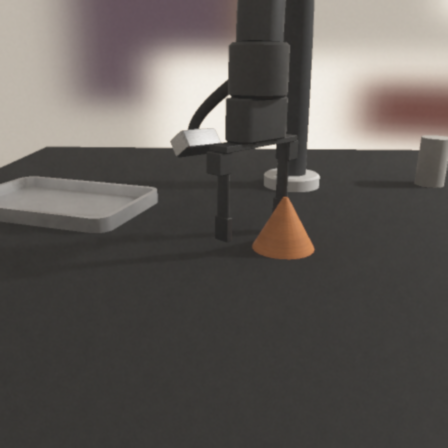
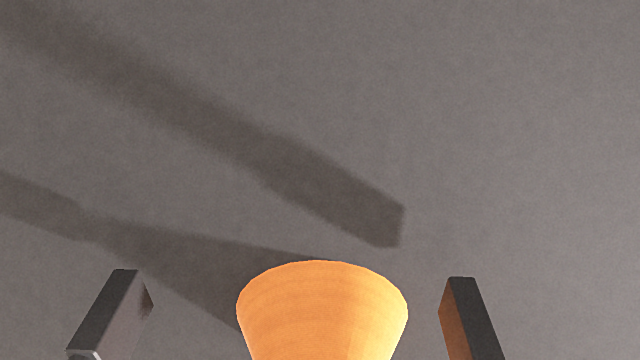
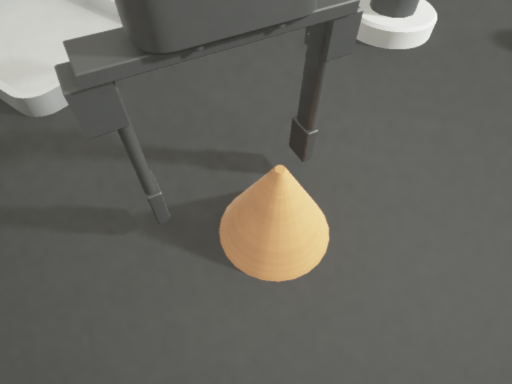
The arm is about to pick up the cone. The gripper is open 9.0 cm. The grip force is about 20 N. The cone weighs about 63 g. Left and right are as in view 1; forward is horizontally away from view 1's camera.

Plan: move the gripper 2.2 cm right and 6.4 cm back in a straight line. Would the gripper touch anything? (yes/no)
yes
